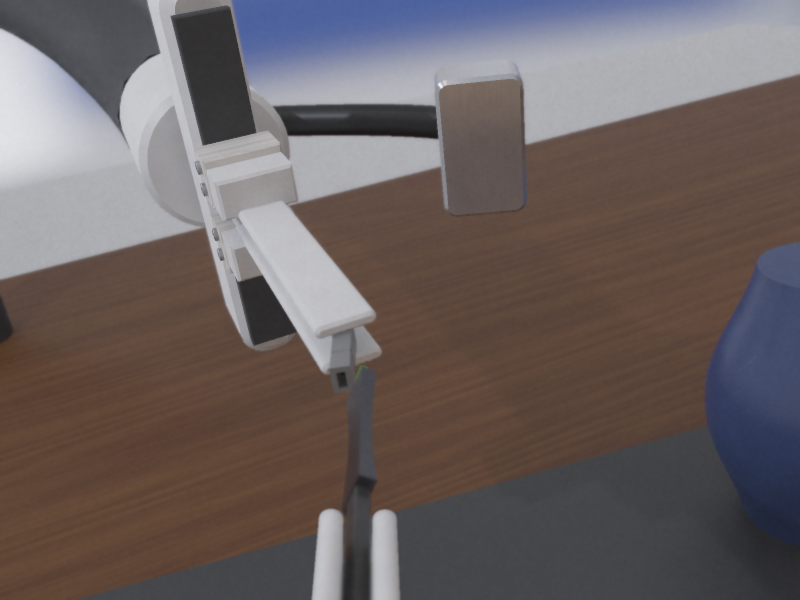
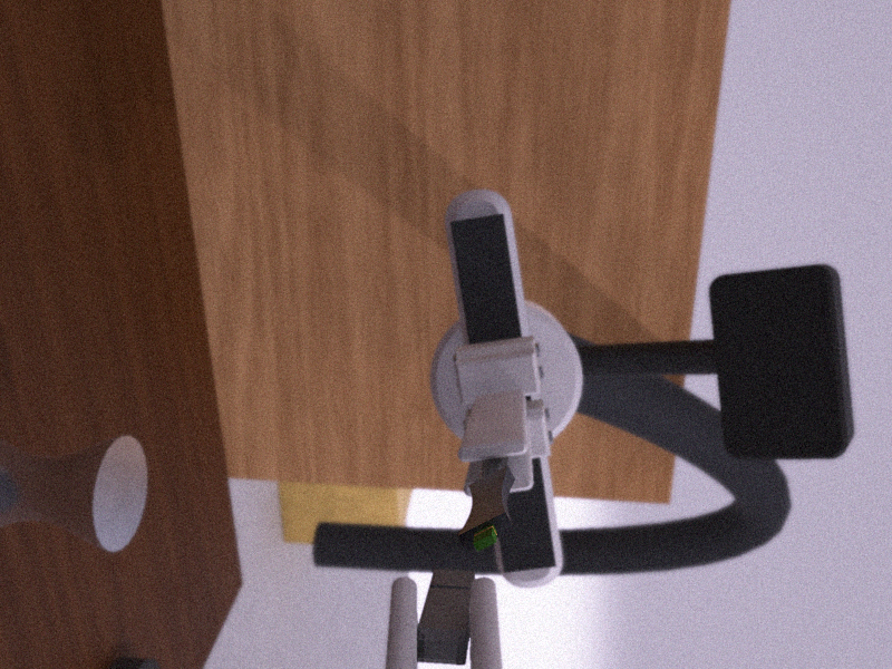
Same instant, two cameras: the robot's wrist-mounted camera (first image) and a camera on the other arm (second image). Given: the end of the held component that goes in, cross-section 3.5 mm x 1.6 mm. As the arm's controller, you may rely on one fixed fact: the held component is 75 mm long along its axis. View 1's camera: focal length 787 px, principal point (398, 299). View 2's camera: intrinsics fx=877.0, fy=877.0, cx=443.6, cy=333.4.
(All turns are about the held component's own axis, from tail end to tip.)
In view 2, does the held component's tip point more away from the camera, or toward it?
Toward
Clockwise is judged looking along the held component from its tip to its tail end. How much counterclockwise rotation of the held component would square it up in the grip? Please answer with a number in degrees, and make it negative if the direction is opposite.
-19
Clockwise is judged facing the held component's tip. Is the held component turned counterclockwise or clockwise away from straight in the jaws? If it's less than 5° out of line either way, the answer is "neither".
Counterclockwise
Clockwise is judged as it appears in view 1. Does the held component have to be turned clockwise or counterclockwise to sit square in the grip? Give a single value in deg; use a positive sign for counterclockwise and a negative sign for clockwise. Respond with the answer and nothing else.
19
